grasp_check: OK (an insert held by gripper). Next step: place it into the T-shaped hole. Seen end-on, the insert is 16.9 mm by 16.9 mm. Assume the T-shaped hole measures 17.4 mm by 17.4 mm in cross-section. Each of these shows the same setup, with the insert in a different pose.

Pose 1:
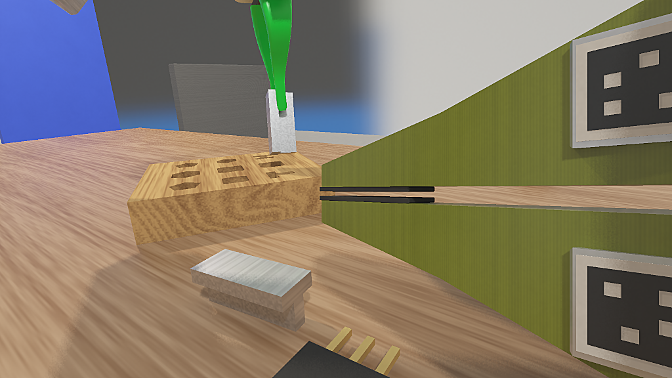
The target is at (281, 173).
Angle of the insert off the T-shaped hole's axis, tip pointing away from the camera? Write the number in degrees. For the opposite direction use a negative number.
-17
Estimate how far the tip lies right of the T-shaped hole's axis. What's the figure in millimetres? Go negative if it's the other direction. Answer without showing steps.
+2.7
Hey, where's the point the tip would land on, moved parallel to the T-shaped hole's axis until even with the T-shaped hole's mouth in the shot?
(284, 168)

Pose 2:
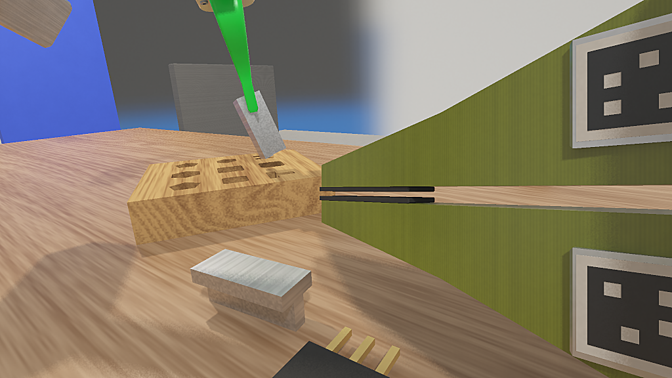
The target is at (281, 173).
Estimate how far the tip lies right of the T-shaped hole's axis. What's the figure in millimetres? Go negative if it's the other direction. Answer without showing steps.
-3.2
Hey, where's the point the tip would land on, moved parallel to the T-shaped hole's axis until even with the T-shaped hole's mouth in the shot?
(275, 169)
